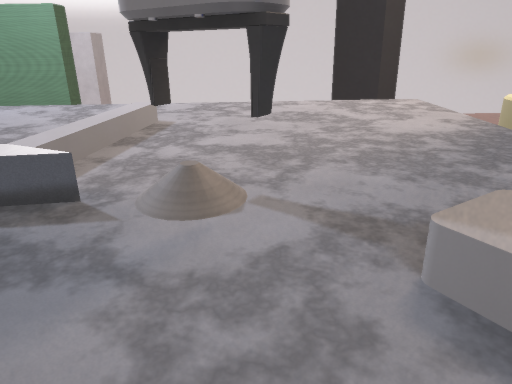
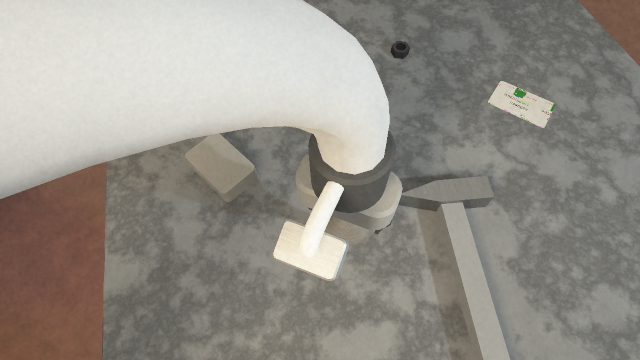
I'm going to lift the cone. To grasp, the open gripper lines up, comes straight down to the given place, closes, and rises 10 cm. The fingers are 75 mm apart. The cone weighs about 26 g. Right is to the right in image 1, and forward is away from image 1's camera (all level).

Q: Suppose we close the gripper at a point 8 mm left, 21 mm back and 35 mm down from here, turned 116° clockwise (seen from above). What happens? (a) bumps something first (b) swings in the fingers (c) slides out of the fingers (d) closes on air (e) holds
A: c
